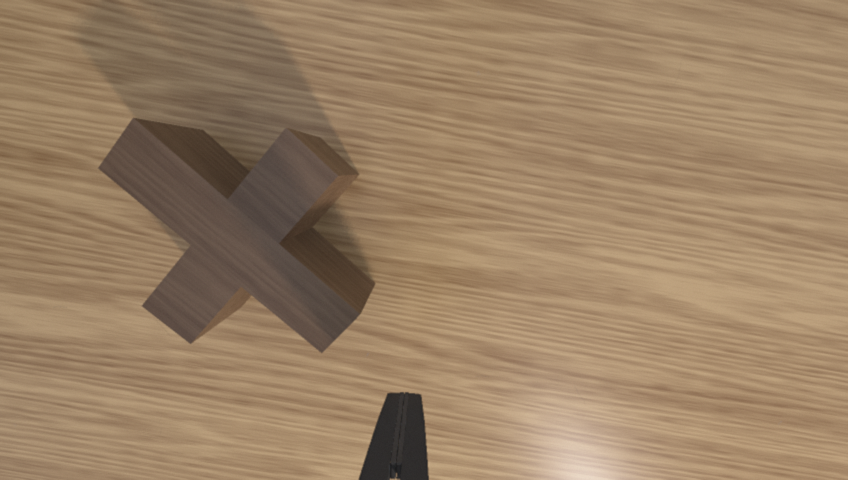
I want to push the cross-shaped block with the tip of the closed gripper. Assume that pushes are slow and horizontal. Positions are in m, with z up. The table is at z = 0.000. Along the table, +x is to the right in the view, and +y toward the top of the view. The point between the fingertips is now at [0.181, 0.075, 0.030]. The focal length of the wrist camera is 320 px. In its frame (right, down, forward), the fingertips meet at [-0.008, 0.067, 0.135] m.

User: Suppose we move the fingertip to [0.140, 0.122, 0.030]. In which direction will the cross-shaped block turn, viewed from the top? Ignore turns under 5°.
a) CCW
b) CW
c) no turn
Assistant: c
